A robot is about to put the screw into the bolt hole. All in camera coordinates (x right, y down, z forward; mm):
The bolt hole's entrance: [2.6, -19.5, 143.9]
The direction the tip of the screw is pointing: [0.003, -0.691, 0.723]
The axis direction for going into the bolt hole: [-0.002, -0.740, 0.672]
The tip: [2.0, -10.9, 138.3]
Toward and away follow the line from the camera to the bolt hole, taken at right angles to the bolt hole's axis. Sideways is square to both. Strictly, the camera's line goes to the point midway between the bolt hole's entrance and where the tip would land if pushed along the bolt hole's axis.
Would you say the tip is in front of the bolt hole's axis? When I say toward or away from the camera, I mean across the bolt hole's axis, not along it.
no
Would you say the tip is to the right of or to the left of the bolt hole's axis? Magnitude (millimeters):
left, 0.7 mm
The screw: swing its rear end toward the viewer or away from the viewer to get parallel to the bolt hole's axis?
away
